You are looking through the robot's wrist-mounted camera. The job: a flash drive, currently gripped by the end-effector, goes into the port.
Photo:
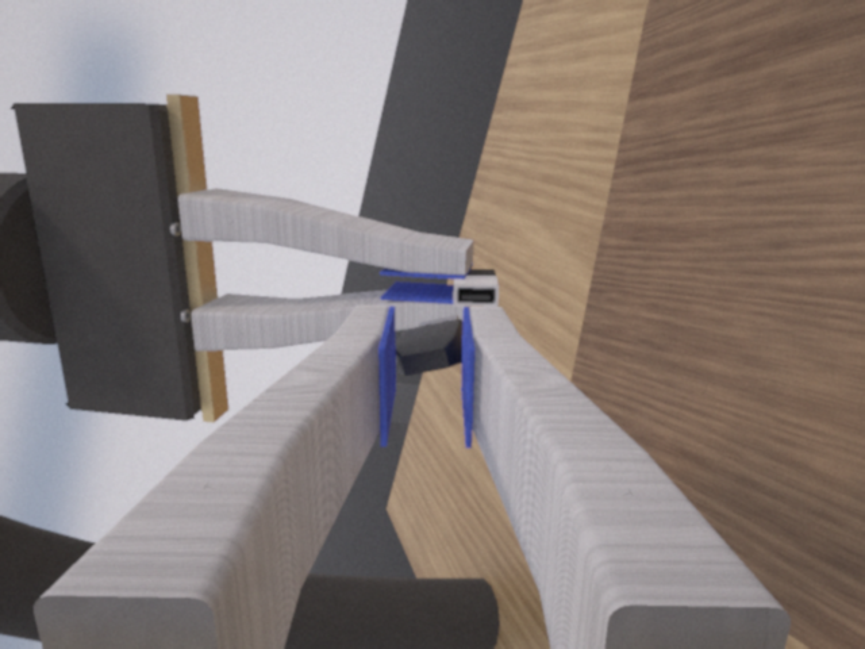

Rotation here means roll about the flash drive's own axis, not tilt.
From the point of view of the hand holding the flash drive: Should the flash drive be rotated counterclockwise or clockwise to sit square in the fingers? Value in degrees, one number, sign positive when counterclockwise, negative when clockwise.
-14
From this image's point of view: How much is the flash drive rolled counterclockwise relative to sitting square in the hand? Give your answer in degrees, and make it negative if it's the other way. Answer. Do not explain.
+14
